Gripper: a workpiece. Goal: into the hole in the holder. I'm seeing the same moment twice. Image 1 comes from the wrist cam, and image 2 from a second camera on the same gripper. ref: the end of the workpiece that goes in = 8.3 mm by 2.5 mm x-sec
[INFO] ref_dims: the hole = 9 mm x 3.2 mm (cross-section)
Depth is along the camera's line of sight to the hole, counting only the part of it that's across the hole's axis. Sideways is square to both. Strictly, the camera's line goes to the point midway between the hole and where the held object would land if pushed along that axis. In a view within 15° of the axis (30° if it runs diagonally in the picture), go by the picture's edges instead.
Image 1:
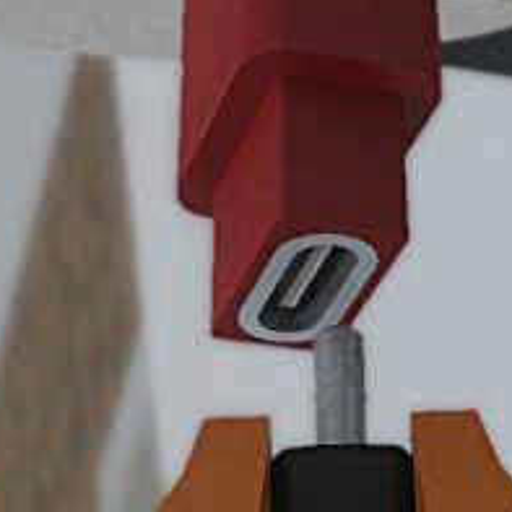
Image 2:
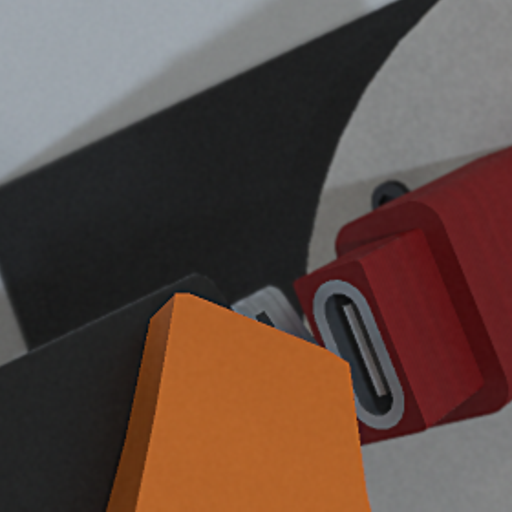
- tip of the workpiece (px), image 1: x=339, y=362
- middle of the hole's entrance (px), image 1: x=306, y=289
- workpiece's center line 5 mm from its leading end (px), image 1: x=341, y=460
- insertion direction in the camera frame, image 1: [-0.03, -0.72, 0.69]
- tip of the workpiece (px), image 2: x=299, y=336
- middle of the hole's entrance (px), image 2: x=358, y=354
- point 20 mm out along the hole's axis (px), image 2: x=167, y=475
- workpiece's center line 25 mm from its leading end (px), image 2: x=34, y=490
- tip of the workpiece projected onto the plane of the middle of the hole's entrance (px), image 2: x=317, y=325
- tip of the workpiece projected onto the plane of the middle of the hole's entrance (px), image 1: x=338, y=321

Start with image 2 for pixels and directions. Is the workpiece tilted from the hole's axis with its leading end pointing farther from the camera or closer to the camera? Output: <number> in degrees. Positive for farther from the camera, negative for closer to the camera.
0

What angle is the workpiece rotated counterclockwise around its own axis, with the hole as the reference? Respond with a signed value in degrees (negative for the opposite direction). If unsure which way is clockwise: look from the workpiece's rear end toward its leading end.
+19

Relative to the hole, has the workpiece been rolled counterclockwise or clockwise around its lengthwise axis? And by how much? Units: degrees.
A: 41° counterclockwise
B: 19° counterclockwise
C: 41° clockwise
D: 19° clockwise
B

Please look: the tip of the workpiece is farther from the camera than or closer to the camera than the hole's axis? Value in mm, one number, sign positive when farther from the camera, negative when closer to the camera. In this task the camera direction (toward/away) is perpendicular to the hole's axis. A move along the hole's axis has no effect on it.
+2.0
